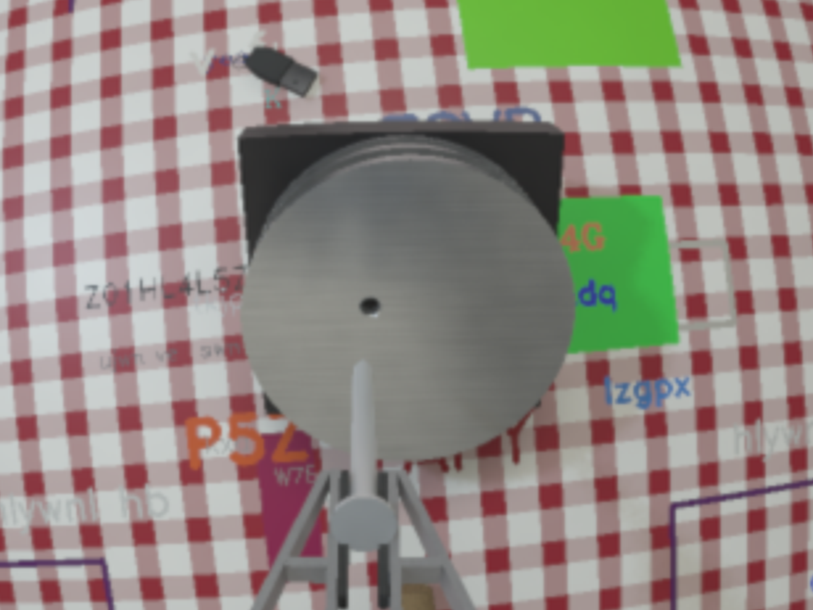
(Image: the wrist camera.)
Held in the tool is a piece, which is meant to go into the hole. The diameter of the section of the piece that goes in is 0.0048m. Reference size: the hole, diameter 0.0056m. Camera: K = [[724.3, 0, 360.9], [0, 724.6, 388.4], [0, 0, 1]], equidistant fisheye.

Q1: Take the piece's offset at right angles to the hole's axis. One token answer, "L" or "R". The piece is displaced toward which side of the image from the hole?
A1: L
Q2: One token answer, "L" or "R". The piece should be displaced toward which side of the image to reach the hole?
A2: R
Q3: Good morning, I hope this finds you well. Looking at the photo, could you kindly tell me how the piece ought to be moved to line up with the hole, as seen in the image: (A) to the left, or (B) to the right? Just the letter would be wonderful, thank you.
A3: B
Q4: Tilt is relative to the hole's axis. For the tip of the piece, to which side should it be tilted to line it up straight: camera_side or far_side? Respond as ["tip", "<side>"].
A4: ["tip", "camera_side"]
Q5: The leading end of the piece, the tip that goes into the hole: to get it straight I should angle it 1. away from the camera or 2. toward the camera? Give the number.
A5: 2
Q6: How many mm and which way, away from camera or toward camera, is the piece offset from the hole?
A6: 1.8 mm away from the camera.
